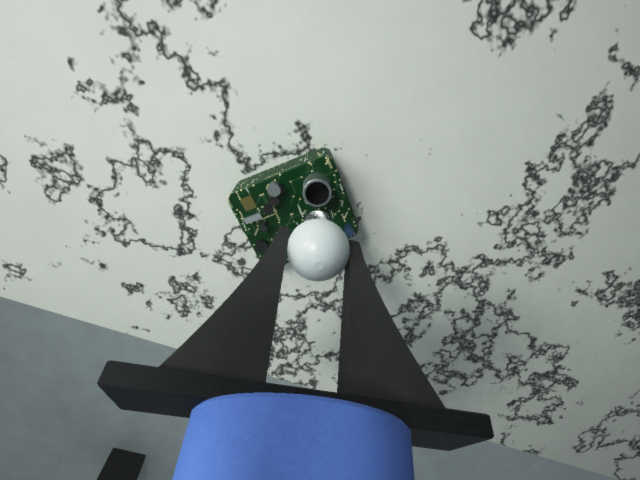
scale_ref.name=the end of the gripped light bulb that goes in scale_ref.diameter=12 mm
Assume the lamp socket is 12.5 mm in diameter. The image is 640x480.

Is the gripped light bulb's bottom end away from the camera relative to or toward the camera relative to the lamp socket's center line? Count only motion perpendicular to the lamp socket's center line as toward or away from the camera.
Away
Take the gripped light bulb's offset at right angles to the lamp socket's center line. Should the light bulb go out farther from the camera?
No
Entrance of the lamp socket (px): [317, 193]
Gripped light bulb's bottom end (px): [317, 222]
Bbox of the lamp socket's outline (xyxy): [305, 181, 329, 204]
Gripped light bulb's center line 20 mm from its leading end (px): [317, 242]
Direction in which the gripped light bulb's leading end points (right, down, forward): [-0.02, -0.44, 0.90]
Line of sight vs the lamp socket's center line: 19°
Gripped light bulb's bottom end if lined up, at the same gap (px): [318, 216]
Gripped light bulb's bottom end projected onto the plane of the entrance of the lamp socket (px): [316, 198]
